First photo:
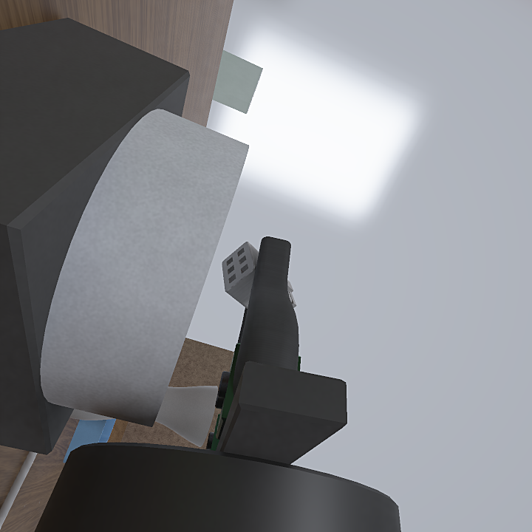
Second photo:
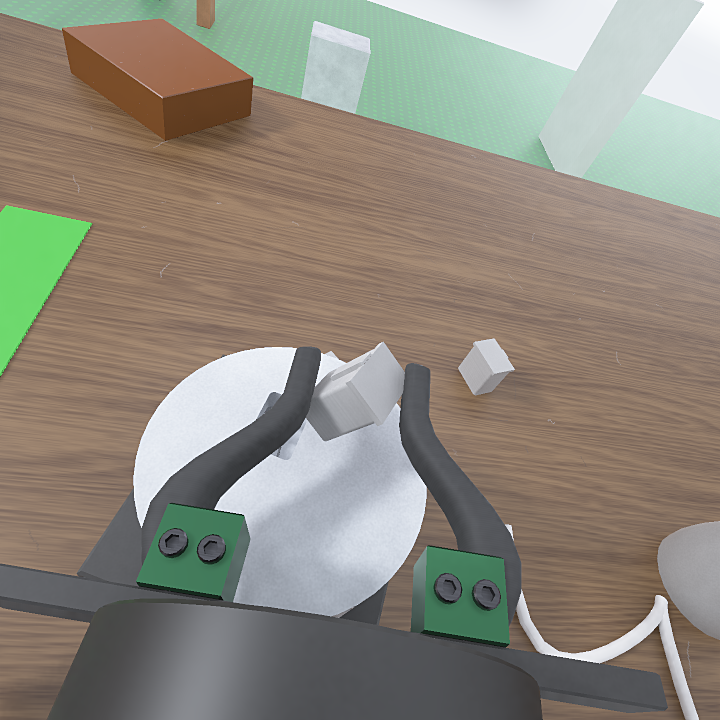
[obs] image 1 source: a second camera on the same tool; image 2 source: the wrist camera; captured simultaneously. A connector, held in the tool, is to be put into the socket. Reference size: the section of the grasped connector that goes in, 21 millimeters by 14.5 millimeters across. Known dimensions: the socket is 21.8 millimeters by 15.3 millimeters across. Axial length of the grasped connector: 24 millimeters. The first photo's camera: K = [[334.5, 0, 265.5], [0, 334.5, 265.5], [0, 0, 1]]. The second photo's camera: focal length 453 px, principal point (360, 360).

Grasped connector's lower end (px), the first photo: (236, 264)
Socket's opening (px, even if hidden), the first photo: (214, 243)
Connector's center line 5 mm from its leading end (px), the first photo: (245, 272)
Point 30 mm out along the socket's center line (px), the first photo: (296, 271)
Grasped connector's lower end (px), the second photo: (327, 405)
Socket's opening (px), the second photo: (279, 424)
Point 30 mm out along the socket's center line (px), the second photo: (293, 371)
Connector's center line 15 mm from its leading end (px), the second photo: (360, 390)
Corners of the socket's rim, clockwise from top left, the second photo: (271, 390), (313, 407), (289, 461), (243, 443)
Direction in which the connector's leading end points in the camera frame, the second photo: [-0.70, 0.36, 0.62]
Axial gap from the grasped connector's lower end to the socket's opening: 10.6 mm
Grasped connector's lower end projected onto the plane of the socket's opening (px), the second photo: (320, 421)
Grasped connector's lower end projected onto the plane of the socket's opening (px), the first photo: (209, 255)
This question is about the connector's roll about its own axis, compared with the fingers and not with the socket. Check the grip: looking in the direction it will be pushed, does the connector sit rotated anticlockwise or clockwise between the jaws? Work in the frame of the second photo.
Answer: It sits rotated clockwise between the jaws.
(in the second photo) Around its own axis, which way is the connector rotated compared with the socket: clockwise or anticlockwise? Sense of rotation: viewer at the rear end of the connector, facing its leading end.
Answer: Clockwise
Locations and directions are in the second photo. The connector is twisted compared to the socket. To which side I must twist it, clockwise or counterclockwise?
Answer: Counterclockwise
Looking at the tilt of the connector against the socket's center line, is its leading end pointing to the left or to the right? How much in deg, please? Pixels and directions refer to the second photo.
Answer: 30° left
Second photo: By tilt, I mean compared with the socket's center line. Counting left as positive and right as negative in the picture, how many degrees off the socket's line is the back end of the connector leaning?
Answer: -30°
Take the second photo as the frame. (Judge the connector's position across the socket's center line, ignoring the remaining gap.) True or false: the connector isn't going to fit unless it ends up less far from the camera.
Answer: True
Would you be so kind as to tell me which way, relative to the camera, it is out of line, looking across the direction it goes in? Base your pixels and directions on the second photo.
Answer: Away from the camera
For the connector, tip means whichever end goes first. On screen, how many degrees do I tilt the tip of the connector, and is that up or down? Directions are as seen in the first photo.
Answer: 20°, down
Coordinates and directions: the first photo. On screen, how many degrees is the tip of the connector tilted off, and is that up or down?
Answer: 20°, up
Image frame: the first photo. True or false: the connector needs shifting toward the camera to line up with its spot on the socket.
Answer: True
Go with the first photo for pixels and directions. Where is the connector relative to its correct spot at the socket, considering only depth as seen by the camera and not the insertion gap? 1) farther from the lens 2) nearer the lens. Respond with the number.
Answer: 1
